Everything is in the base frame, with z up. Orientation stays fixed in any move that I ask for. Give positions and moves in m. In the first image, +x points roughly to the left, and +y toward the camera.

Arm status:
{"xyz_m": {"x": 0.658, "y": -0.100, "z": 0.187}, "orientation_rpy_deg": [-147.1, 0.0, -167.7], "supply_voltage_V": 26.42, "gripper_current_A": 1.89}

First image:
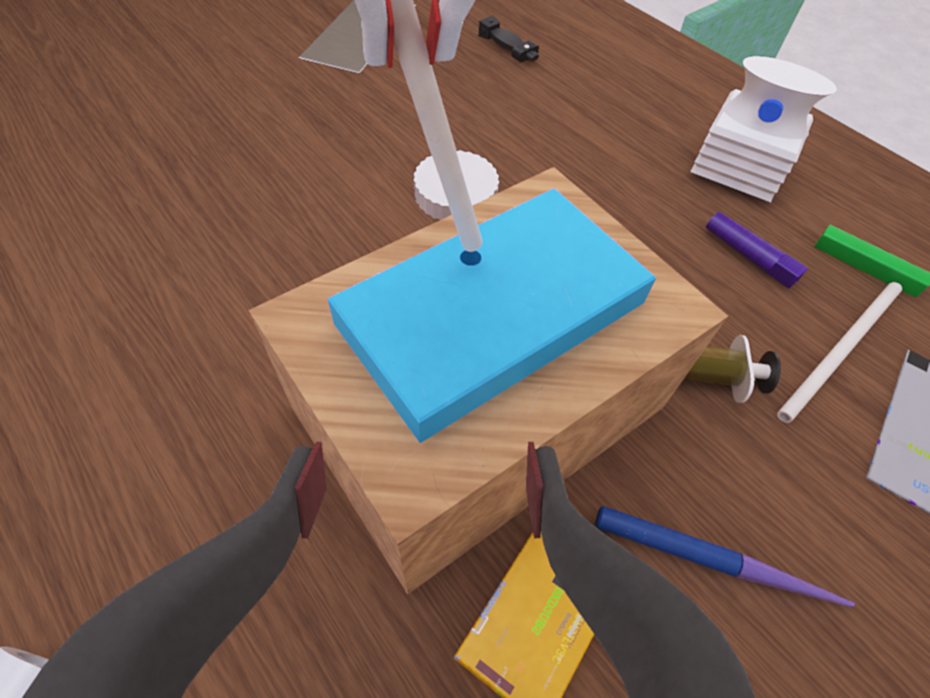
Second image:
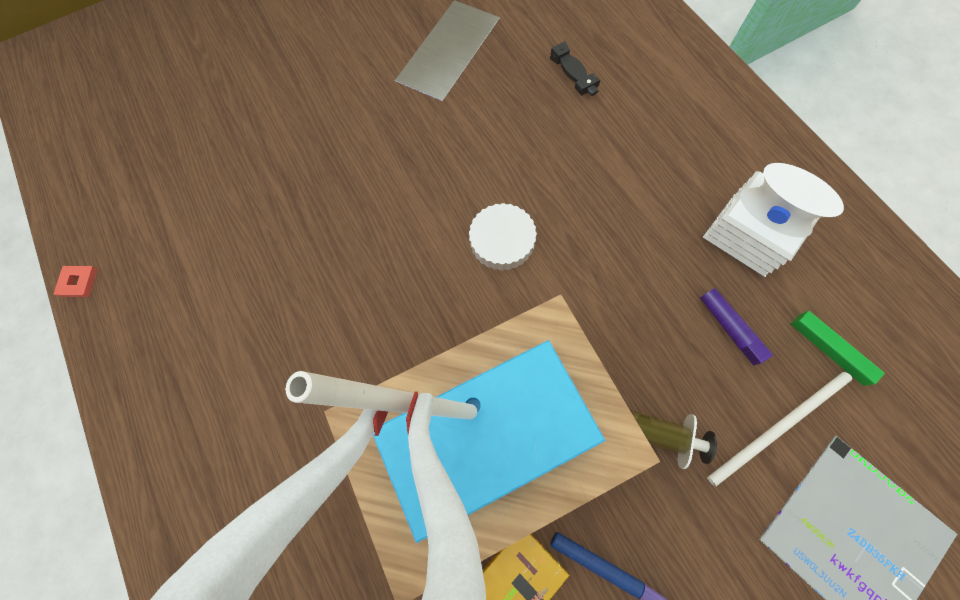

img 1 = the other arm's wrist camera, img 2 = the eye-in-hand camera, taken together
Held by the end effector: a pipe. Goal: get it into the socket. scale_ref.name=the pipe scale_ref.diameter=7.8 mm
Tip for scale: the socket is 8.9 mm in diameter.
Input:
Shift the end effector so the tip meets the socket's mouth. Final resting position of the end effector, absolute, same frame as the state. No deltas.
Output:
{"x": 0.658, "y": -0.104, "z": 0.174}
